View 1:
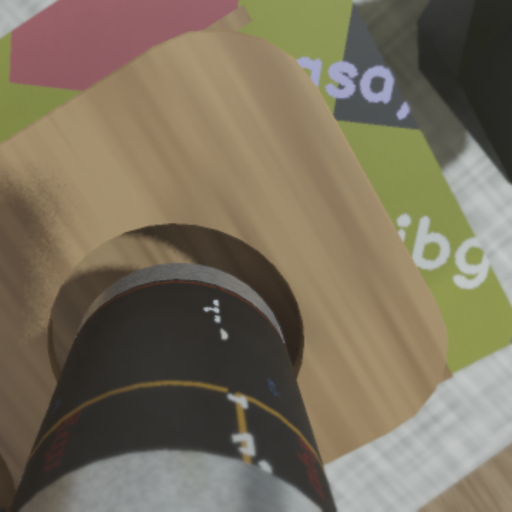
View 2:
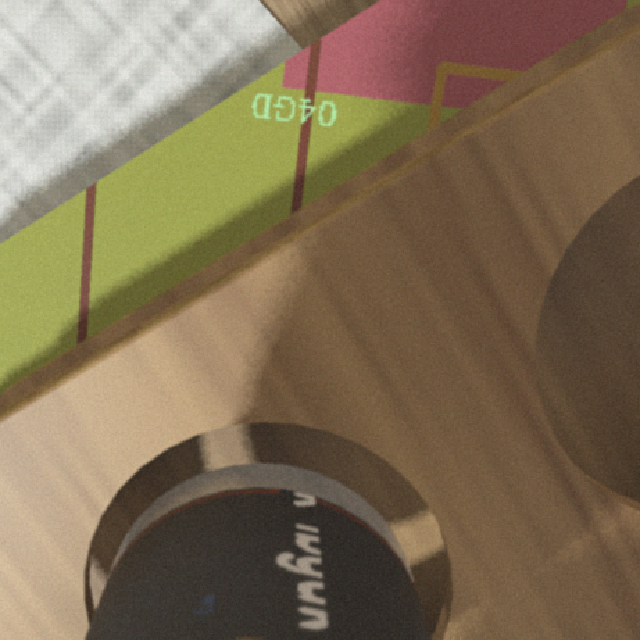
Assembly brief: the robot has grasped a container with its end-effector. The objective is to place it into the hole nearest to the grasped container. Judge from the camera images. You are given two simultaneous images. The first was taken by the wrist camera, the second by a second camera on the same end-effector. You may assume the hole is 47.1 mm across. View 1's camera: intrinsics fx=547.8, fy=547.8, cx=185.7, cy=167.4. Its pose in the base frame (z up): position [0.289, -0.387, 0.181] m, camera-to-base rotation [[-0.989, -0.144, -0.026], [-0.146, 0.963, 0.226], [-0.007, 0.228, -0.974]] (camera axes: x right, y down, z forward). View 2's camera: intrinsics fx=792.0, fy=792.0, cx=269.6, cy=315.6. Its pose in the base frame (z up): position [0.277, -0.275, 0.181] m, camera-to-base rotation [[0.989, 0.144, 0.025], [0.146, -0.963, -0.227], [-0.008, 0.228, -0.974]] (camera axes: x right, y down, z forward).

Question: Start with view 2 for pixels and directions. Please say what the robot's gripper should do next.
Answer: It's lined up and straight, so guide it straight in.
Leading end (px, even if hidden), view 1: x=179, y=355
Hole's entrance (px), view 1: x=175, y=345
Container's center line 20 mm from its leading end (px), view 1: x=177, y=432
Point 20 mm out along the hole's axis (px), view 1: x=172, y=419
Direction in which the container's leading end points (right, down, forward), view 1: [0.01, -0.23, 0.97]
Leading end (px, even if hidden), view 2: x=261, y=595
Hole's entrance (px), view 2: x=267, y=596
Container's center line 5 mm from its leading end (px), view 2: x=260, y=619
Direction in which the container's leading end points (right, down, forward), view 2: [0.01, -0.23, 0.97]
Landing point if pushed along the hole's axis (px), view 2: x=261, y=588
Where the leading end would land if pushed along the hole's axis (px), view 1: x=179, y=350
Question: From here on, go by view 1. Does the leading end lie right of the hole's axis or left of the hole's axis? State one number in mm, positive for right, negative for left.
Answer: 0.8
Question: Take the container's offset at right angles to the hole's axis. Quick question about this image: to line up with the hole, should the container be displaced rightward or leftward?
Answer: It should be displaced leftward.
